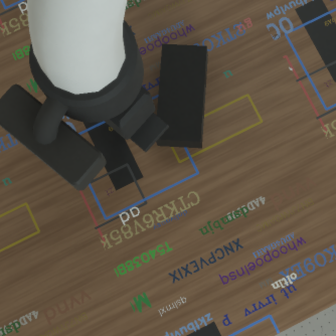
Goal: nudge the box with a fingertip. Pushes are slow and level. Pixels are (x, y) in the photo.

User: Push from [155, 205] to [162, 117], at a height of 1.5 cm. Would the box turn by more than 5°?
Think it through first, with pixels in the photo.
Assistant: In the photo, it goes mostly up.
The center of mass is at [182, 96].
The push's line passes left of the center of mass.
Pushing up, left of the center of mass, turns it clockwise.
Answer: Yes.
